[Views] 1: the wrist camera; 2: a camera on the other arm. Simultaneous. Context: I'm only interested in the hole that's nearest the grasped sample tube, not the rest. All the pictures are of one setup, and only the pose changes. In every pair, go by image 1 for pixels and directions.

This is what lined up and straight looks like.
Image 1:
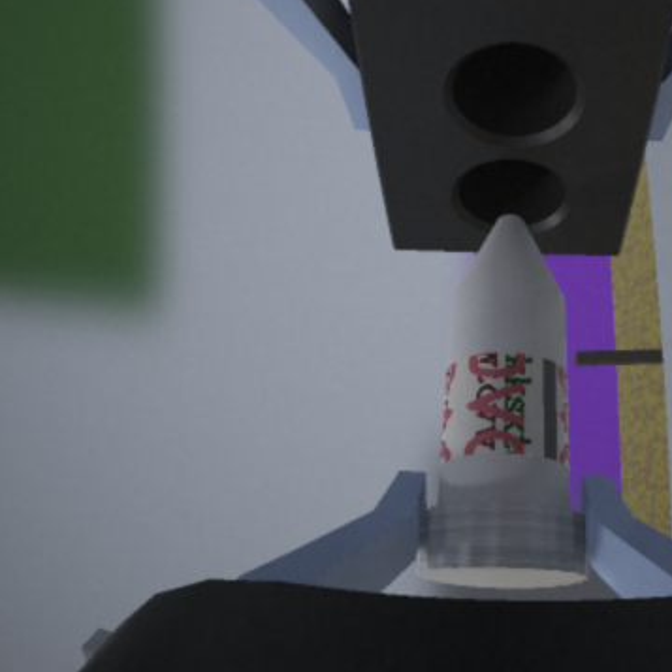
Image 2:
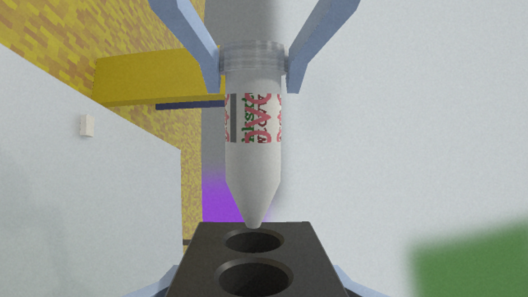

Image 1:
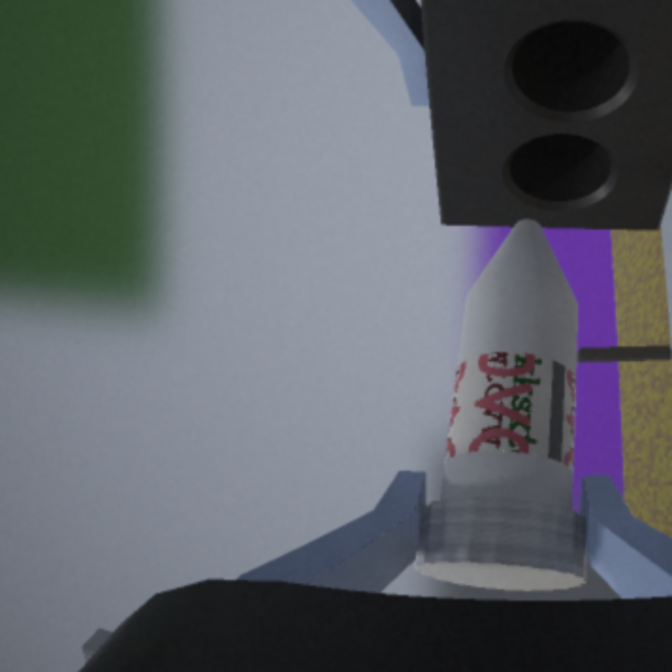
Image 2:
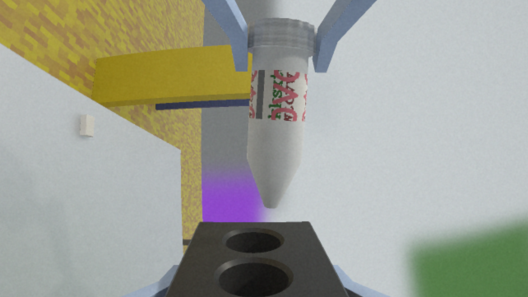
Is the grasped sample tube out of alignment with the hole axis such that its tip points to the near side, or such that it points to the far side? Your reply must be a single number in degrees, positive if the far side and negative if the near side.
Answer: 2
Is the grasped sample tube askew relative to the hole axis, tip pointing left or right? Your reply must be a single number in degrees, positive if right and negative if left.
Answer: 3
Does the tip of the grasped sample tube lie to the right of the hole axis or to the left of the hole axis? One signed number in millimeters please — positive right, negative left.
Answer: -9.3
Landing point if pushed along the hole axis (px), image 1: (528, 175)
